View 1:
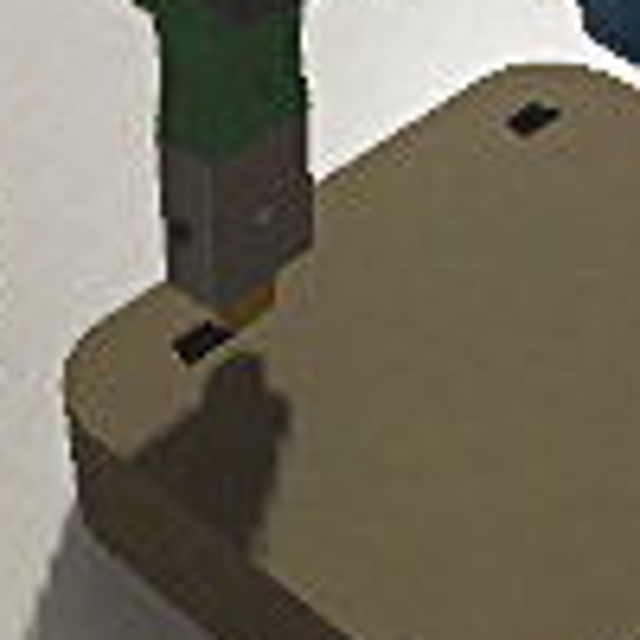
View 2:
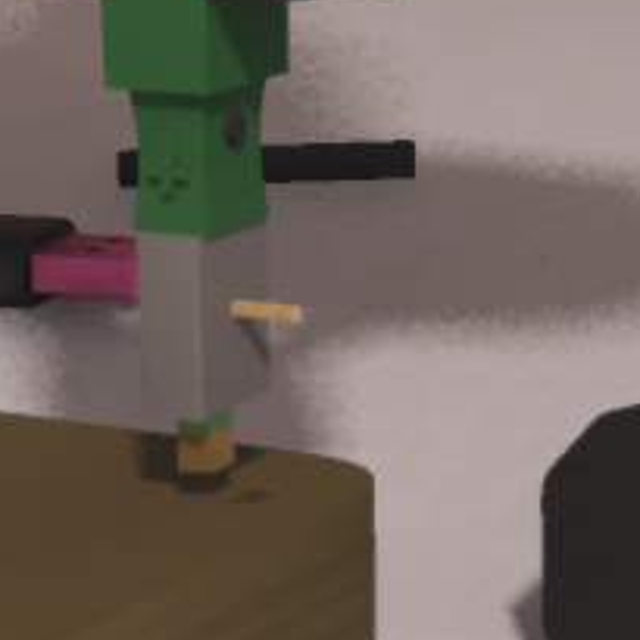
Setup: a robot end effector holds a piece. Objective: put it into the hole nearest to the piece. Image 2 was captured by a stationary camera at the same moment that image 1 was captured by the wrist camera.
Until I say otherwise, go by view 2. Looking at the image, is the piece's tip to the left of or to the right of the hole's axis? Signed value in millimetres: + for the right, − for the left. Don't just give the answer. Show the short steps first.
Leading end at (208, 466), hole at (251, 494)
Gap along the axis ≈ 2.4 mm
Pushed straight in, it lands at (209, 498)
Its miss has a component of 42.1 px to the left
Scale that way ≈ 14.35 px/mm
Offset = 42.1 / 14.35 = 2.9 mm
Answer: -2.9

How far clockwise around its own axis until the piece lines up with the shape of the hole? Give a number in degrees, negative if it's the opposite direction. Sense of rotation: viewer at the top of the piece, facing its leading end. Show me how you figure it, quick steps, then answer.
Across its leading end, its midline runs from (194, 464) to (222, 468)
Matched to the hole, that would run from (195, 464) to (222, 468)
So it's rolled about 1° anticlockwise
Answer: 1

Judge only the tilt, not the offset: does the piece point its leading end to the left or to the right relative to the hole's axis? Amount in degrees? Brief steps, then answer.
Leading end at (208, 466)
30 mm back along its center line: (196, 37)
If it were straight, that would be at (196, 37)
The difference has a component of 0.0 px to the left
At about 14.9 px/mm, that's 0.0 / 14.9 = 0.0 mm
Its top leans asin(0.0 / 30) = 0° that way
Answer: 0°

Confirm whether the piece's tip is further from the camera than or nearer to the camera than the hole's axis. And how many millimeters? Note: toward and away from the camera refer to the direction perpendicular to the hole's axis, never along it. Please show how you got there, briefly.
View 2: leading end at (208, 466), hole at (251, 494)
View 1: leading end at (242, 314), hole at (200, 340)
Let g be the gap along the axis, d the offset away from view 2's camera, and s the offset to the right in view 2
s ≈ -2.9 mm
In view 2 it looks 2.0 mm out along the axis: 0.96 g + 0.27 d = 2.0
In view 1 it looks 1.7 mm out along the axis: 0.73 g - 0.66 d + 0.21 s = 1.7
Solving: g = 2.3 mm, d = -0.9 mm
Answer: Nearer, 0.9 mm

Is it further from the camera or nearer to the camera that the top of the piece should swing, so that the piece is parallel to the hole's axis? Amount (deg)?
0°
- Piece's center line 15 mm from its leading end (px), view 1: (235, 143)
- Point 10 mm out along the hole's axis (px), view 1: (193, 233)
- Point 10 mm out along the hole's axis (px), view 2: (248, 355)
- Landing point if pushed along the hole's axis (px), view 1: (244, 338)
